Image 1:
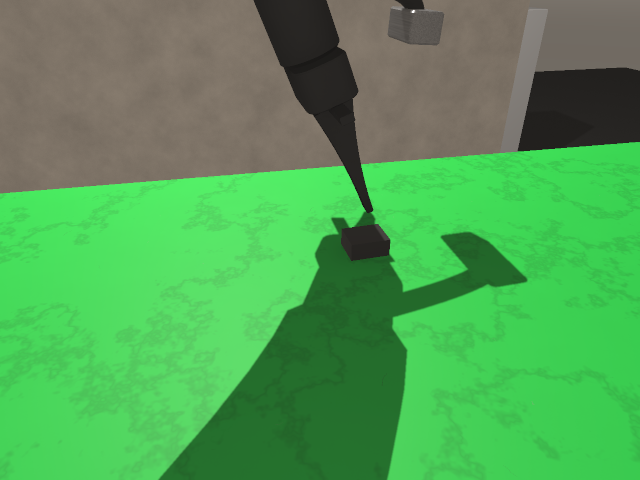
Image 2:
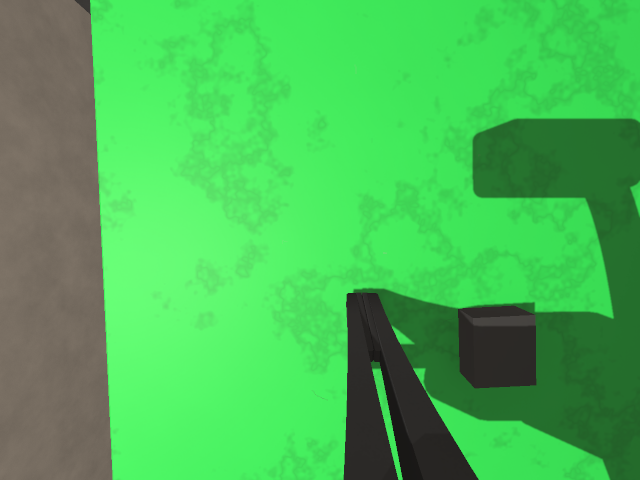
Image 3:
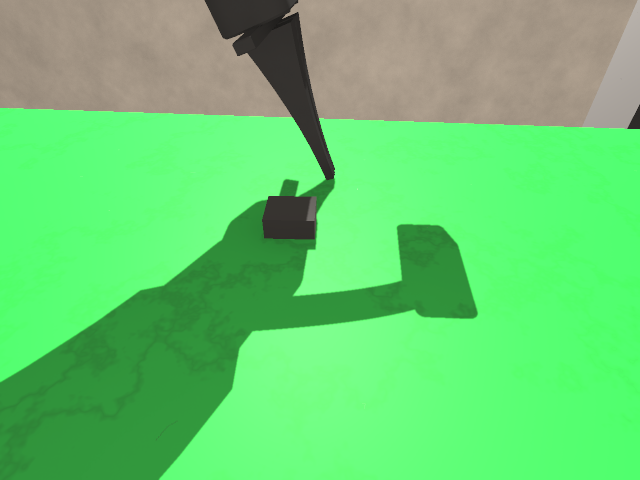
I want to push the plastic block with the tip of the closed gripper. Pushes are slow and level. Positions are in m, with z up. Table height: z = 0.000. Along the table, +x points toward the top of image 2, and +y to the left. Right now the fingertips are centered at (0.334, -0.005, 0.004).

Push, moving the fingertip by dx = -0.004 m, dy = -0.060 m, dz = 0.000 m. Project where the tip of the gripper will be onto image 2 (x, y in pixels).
(492, 306)

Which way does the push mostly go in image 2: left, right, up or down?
right

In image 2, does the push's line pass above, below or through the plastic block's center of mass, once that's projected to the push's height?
Above it

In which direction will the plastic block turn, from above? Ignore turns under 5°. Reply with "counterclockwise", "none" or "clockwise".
clockwise
